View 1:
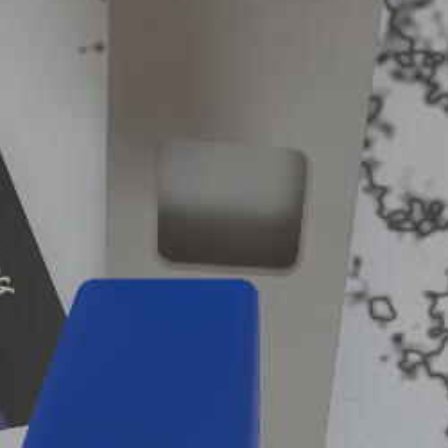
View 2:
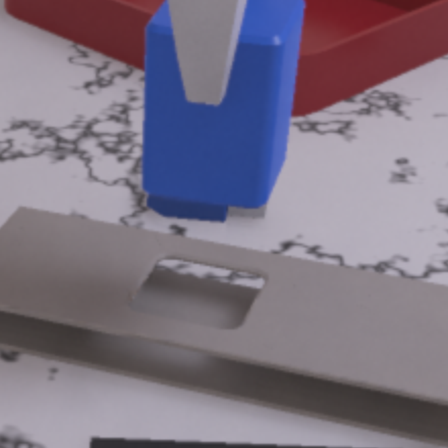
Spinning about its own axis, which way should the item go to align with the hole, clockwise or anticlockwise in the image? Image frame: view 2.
It should go clockwise.
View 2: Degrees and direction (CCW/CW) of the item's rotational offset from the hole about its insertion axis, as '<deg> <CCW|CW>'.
5 CCW
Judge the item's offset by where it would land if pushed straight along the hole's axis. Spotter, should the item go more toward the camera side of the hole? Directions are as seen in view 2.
No
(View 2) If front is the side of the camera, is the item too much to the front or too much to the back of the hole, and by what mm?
Too much to the front, 8.8 mm.
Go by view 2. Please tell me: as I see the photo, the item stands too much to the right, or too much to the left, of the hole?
Too much to the right
